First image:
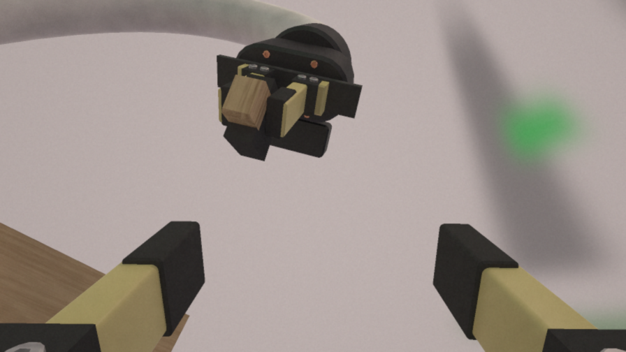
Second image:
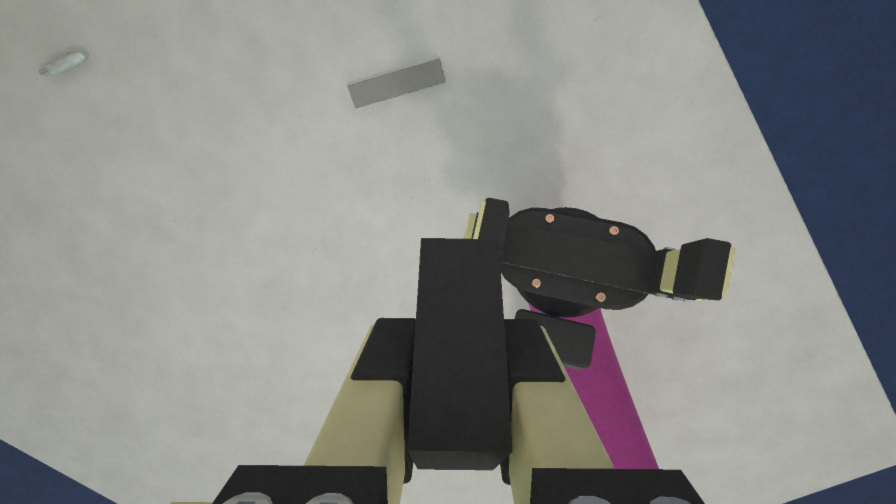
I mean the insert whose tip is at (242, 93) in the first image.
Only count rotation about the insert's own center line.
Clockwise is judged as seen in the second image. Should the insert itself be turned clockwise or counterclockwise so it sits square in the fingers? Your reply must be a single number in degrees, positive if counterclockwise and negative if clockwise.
0.0
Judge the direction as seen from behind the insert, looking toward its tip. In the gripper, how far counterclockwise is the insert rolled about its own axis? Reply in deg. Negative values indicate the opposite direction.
0.0
